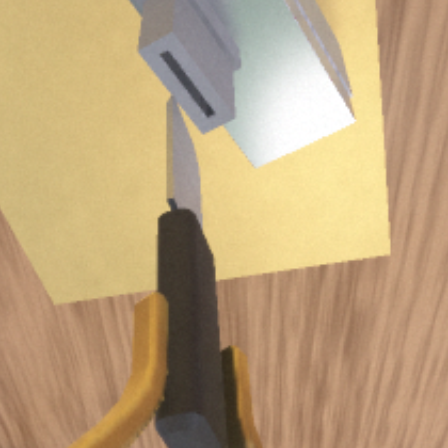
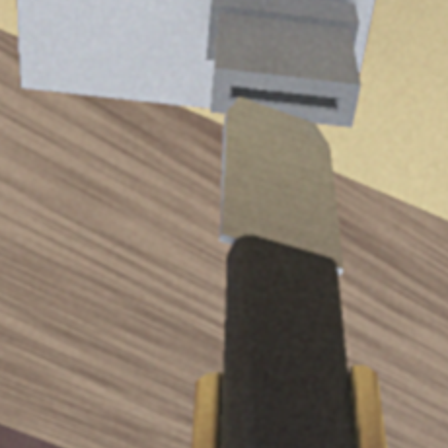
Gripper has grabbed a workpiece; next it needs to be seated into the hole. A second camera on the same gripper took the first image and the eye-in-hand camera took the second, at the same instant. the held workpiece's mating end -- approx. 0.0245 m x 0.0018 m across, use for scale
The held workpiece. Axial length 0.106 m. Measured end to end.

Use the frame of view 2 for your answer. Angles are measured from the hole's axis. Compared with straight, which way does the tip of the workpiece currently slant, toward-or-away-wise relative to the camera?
Toward the camera
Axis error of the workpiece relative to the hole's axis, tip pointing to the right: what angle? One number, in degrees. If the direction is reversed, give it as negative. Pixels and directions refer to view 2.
0
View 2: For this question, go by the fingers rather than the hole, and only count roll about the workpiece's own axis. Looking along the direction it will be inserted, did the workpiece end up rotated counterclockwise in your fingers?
No
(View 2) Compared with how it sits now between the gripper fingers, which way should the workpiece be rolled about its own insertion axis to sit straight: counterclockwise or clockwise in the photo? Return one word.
counterclockwise
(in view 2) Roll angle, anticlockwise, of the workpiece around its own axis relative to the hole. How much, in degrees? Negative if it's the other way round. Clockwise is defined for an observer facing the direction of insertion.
-15
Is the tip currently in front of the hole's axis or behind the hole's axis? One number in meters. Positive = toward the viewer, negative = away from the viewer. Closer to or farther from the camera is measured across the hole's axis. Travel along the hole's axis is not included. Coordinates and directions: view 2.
+0.0038
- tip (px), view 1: (183, 121)
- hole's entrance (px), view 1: (188, 86)
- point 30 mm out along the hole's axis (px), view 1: (186, 148)
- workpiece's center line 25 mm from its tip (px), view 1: (184, 175)
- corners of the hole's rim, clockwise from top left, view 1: (159, 56), (168, 51), (215, 114), (207, 118)
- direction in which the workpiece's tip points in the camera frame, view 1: [-0.08, -0.66, 0.75]
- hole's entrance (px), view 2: (285, 98)
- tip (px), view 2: (277, 111)
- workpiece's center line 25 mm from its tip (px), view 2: (279, 179)
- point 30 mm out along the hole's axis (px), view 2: (289, 169)
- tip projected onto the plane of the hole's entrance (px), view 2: (276, 85)
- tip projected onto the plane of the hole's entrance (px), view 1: (183, 97)
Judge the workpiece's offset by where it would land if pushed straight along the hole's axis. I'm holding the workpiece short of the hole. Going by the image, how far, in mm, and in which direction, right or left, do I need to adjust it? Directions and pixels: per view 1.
1.3 mm, right
